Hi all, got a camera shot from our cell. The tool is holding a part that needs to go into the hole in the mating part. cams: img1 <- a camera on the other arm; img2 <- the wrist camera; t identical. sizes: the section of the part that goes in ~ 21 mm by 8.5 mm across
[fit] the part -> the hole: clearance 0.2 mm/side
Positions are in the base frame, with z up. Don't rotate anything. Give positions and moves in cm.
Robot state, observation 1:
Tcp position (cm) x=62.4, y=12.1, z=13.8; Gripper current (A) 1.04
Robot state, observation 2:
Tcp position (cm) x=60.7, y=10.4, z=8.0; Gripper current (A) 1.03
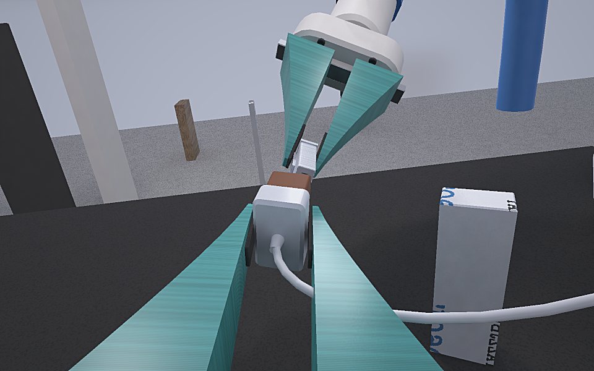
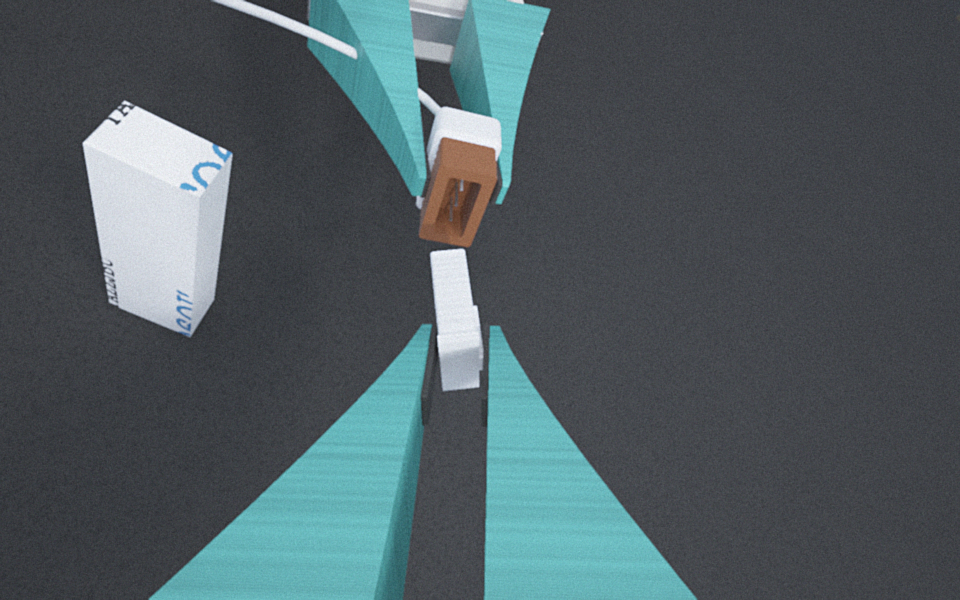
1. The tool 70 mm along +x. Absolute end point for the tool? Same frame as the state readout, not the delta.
x=67.7, y=10.4, z=8.0
